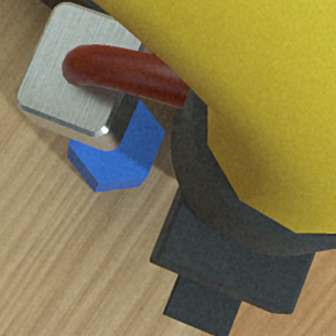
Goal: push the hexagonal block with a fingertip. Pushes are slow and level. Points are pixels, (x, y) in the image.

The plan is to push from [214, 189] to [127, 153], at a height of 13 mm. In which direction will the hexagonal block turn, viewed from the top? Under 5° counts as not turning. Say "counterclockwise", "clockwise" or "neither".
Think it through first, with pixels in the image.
In the image, it goes mostly left.
The center of mass is at [114, 144].
The push's line passes through the center of mass.
Pushing left, through the center of mass, slides it with almost no turn.
Answer: neither
